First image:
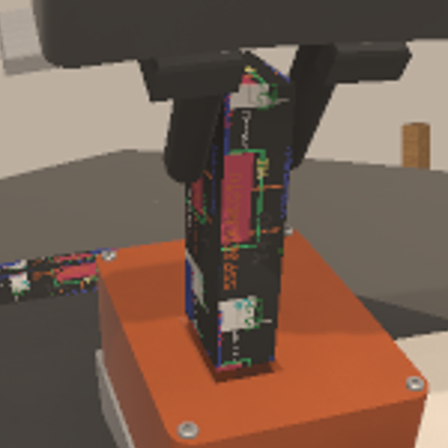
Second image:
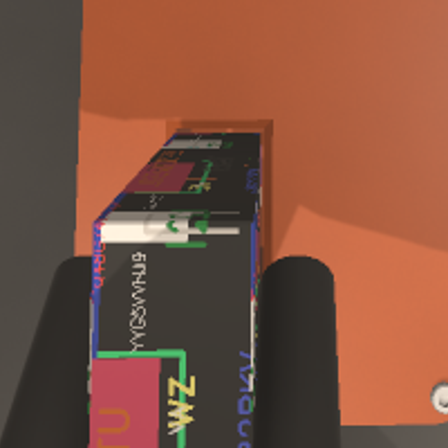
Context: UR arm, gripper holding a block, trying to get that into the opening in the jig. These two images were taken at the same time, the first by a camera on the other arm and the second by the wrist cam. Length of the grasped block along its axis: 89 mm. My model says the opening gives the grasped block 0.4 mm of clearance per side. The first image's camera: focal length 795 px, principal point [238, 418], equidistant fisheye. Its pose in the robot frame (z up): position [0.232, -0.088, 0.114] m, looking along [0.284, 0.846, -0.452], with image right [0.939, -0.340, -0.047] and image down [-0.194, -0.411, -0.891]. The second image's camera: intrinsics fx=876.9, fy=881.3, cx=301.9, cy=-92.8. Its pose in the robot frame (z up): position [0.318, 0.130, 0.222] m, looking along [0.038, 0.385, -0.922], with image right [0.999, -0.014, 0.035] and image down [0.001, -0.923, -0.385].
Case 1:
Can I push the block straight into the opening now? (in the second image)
Yes. It's lined up and straight, so push it straight in.
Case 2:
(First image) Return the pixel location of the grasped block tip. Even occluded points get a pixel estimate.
[227, 336]
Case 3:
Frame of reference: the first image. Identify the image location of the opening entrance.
[228, 342]
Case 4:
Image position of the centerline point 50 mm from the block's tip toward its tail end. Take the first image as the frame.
[233, 196]
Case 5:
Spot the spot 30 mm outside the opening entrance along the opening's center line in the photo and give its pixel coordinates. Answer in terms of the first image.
[231, 262]
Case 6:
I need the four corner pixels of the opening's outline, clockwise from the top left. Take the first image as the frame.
[184, 319], [238, 310], [275, 368], [216, 379]
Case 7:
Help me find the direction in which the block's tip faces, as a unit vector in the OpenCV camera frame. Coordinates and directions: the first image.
[-0.04, 0.76, 0.65]
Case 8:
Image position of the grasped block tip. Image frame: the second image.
[217, 213]
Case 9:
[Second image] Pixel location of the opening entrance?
[218, 211]
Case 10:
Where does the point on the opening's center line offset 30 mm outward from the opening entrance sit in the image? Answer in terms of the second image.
[208, 244]
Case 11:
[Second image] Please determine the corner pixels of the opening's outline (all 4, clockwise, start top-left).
[174, 129], [263, 129], [262, 295], [171, 296]
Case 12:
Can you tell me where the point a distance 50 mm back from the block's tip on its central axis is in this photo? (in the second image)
[198, 279]
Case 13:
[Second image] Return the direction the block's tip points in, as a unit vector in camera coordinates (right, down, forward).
[-0.04, 0.14, 0.99]
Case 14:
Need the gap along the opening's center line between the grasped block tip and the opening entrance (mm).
2.4 mm
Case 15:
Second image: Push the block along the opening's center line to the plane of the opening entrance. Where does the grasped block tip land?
[217, 211]
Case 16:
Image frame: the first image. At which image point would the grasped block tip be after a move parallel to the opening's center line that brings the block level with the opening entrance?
[227, 342]
